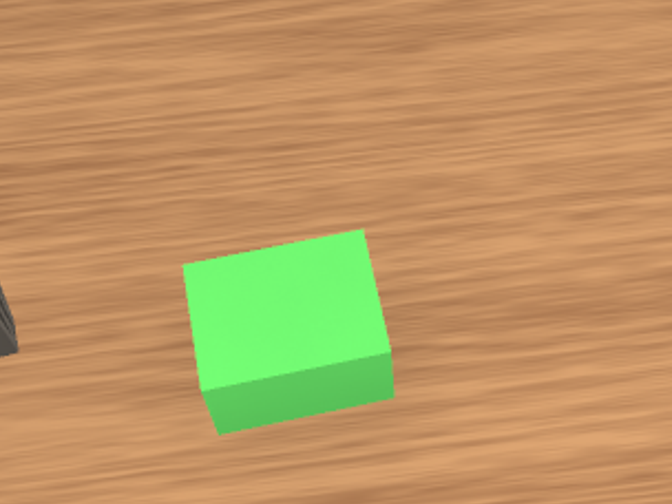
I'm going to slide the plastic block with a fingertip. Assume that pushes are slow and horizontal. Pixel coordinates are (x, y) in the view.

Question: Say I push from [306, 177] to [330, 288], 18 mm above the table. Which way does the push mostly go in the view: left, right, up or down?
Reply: down

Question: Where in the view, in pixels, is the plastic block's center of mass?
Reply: [290, 332]

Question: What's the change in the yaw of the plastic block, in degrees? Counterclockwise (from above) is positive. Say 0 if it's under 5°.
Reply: -21
